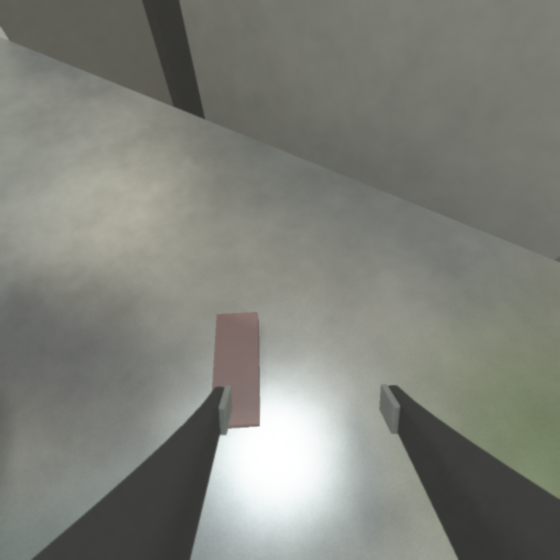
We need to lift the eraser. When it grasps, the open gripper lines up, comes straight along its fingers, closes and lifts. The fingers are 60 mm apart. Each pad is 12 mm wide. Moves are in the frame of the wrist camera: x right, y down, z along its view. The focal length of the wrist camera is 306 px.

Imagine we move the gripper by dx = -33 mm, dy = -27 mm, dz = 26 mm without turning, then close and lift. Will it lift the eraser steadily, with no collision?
No

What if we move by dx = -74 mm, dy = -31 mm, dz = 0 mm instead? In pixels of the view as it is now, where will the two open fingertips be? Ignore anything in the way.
(51, 321) and (198, 320)

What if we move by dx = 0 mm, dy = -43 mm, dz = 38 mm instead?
(243, 289) and (356, 288)

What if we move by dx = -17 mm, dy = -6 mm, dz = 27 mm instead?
(206, 365) and (327, 364)

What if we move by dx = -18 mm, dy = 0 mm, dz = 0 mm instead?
(188, 398) and (335, 396)

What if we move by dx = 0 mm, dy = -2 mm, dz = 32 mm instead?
(241, 371) and (359, 369)

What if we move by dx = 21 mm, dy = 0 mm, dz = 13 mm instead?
(282, 386) and (415, 385)

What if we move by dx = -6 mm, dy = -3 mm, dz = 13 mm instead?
(222, 380) and (356, 379)

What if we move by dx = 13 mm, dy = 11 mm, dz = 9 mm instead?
(264, 415) and (402, 414)
